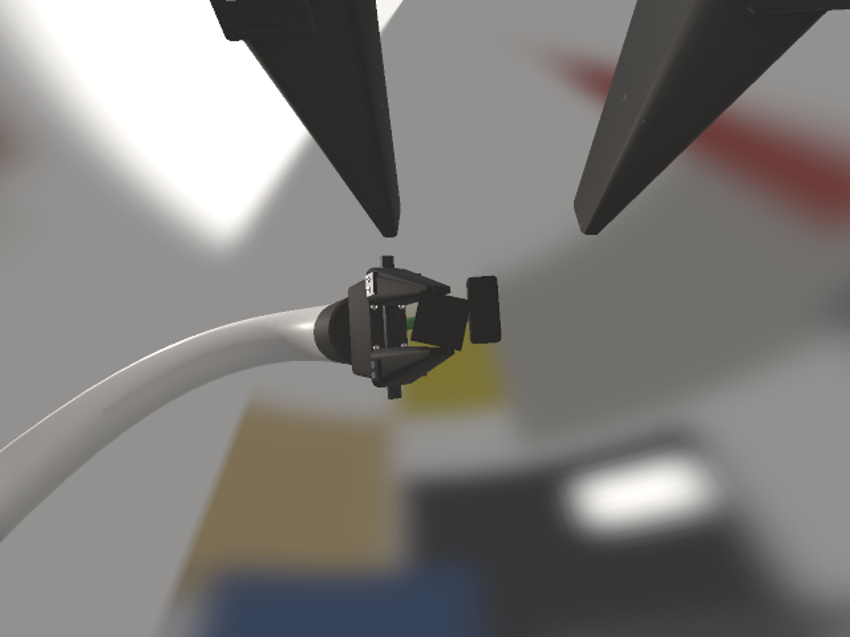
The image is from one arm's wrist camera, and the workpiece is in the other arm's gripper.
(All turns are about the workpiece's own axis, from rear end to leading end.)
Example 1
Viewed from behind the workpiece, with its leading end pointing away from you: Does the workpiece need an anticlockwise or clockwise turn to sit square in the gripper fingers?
Clockwise
